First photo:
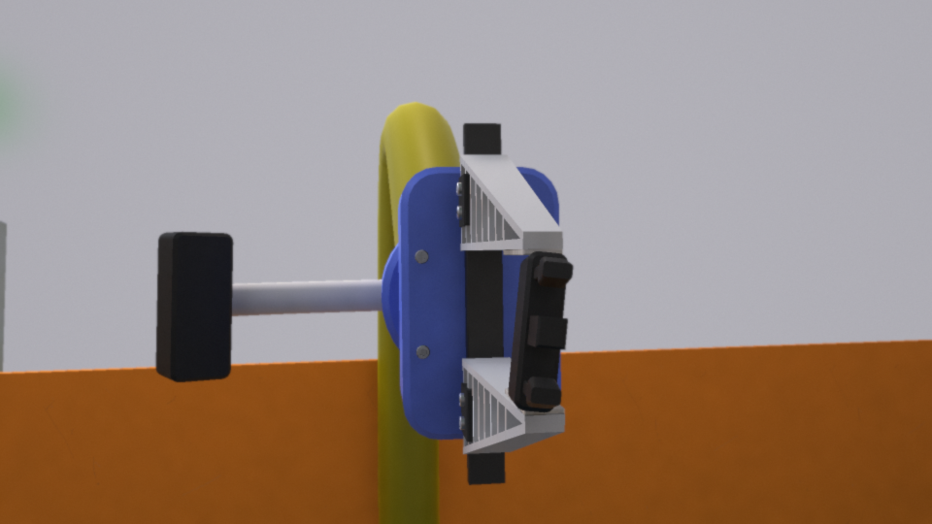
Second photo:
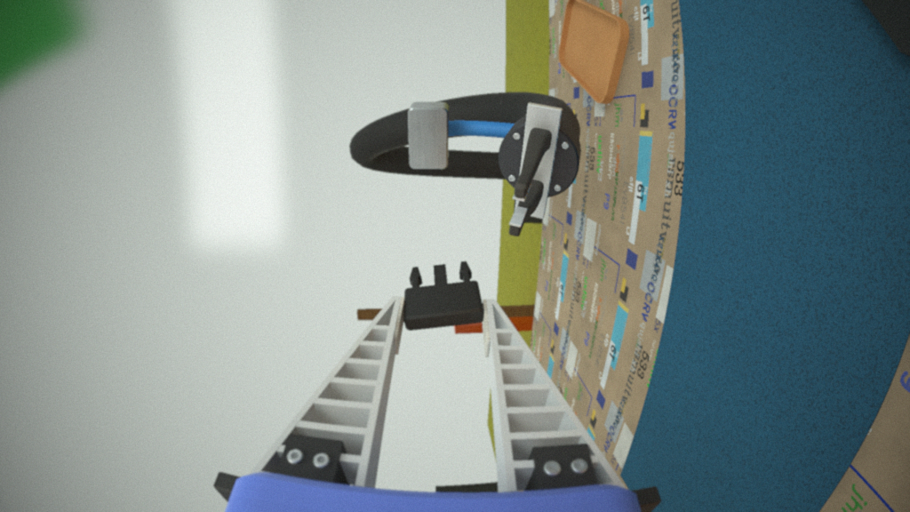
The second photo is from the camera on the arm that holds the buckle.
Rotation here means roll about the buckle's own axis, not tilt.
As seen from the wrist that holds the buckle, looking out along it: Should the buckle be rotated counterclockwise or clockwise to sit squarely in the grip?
Clockwise
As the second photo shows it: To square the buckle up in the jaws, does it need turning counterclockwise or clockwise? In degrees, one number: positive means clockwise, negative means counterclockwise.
7
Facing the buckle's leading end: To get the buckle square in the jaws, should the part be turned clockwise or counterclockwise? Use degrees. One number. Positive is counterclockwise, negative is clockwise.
7
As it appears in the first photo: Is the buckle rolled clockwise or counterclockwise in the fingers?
Clockwise
